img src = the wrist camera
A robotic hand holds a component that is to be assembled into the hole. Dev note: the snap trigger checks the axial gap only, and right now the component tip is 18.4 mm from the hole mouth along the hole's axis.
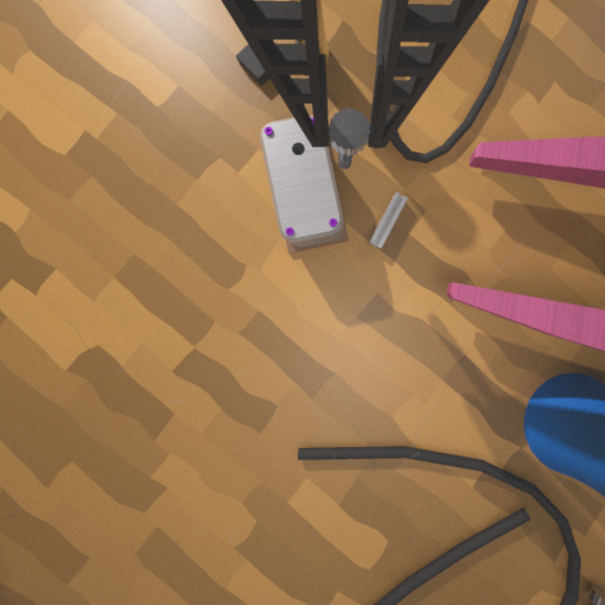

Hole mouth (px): [298, 148]
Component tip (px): [344, 163]
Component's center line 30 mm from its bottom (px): [348, 133]
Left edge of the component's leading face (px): [338, 164]
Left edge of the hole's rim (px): [291, 149]
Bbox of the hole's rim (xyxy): [291, 142, 304, 155]
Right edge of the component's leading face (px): [351, 162]
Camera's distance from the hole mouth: 17.3 cm
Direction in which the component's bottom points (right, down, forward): [-0.06, 0.02, 1.00]
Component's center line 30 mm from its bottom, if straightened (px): [345, 132]
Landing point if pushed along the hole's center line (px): [344, 176]

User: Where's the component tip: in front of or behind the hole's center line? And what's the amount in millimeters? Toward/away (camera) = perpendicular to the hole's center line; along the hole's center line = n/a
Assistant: In front, 17.1 mm

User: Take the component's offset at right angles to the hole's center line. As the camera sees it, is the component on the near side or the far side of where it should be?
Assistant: the near side

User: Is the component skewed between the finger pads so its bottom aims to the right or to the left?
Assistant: Left

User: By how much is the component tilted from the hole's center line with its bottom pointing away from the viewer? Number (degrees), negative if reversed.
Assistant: +1

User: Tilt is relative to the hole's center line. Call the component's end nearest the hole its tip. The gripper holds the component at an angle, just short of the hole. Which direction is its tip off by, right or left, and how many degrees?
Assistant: Left, 2 degrees
